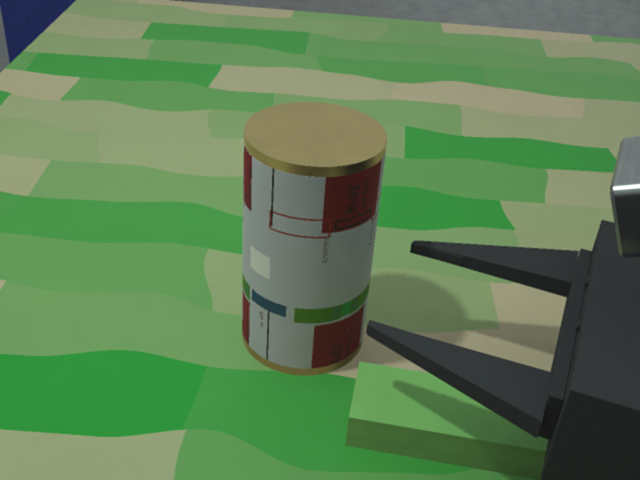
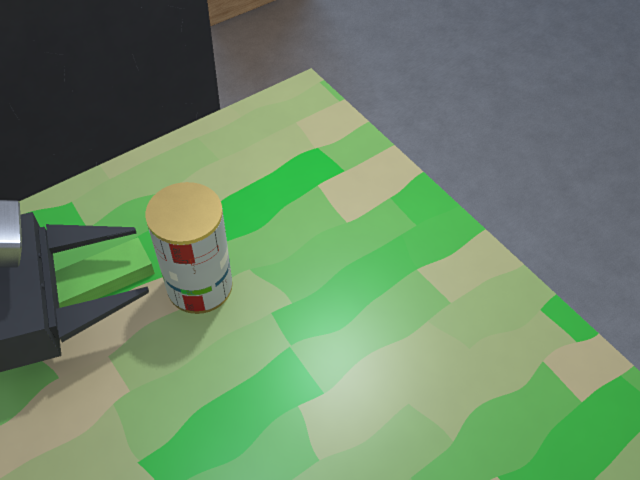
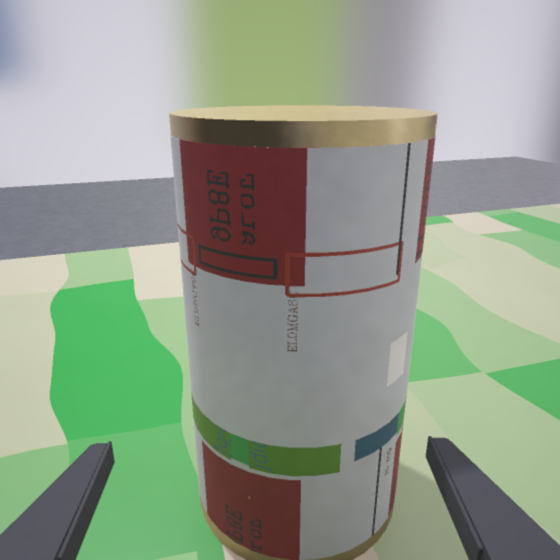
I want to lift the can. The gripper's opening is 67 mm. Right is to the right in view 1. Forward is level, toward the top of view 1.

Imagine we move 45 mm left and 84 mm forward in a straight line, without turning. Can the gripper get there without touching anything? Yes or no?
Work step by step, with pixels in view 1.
Path of the gripper's tip: [391, 283] to [301, 189]
Height above the table: 56 mm to 56 mm
After 31 mm, a finger hits the can at [335, 281].
Answer: No
